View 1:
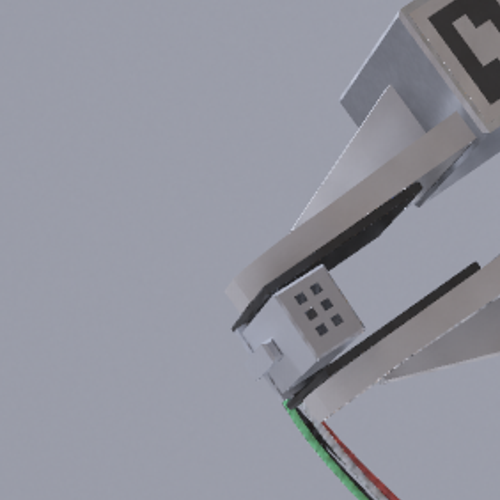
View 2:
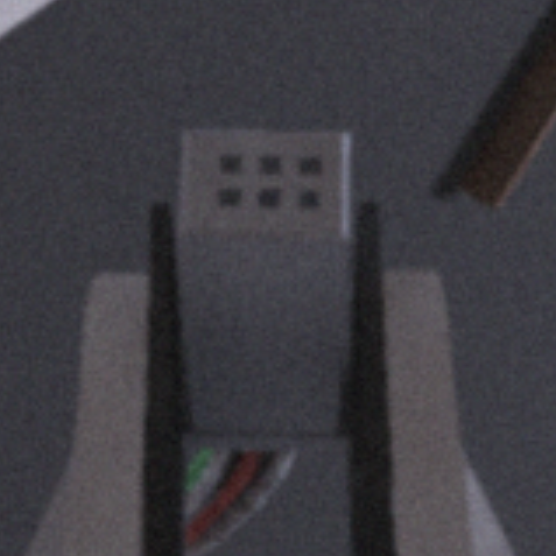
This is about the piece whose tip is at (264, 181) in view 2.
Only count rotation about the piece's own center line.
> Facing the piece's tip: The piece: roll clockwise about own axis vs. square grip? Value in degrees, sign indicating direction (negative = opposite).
2.2
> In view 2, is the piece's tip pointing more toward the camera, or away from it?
Toward
